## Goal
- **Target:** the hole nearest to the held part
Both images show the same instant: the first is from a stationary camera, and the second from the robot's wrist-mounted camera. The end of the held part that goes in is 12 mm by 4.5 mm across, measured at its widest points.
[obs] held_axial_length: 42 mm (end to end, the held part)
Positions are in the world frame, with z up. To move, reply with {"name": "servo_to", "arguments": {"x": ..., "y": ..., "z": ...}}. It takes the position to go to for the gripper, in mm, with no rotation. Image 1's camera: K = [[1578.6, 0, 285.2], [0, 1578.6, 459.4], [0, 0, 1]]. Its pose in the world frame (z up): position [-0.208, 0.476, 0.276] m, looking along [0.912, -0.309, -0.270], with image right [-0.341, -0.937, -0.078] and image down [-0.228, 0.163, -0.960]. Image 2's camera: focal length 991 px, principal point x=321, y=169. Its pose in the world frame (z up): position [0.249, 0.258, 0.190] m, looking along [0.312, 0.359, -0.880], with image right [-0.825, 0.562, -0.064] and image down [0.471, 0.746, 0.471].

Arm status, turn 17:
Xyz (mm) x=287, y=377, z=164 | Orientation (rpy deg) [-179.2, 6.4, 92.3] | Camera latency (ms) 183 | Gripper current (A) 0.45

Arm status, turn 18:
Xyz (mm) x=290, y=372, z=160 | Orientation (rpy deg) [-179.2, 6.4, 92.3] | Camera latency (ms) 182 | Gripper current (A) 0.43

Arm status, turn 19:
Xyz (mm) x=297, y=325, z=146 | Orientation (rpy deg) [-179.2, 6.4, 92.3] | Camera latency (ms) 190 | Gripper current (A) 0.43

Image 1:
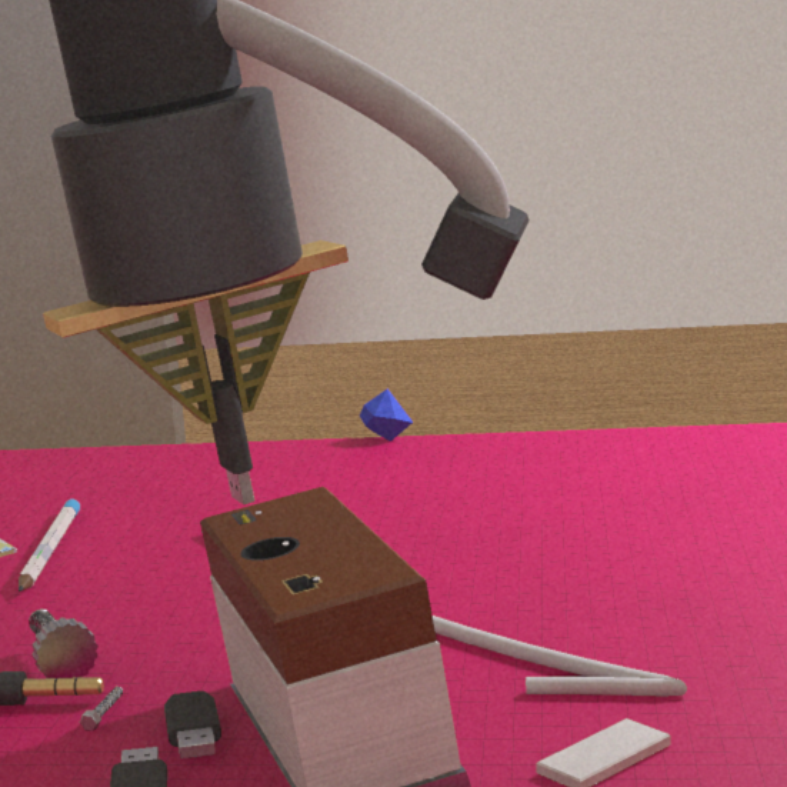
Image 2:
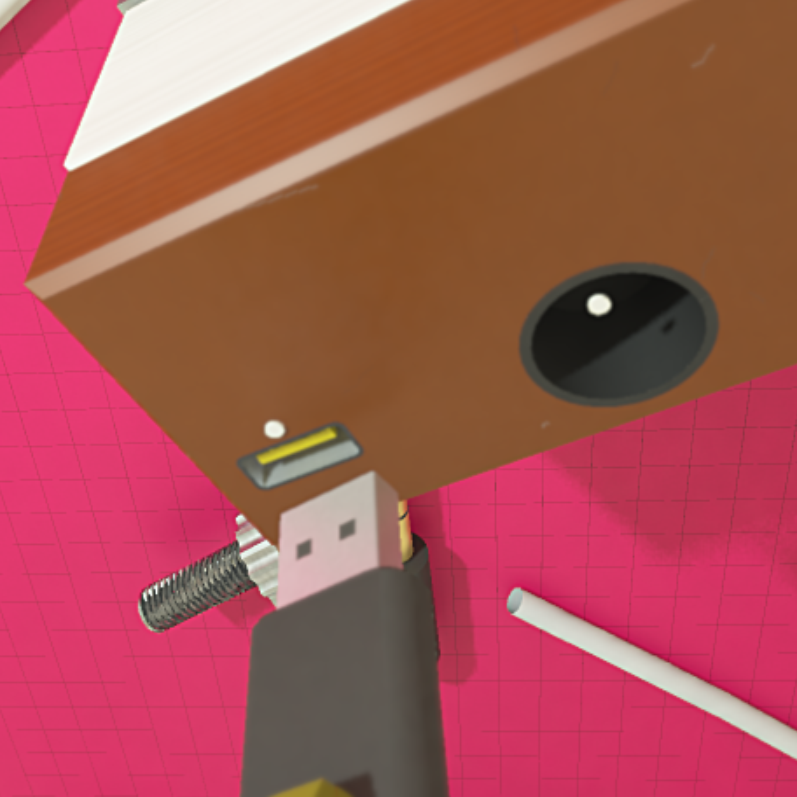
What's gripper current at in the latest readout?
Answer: 0.43 A
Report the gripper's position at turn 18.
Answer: x=290, y=372, z=160
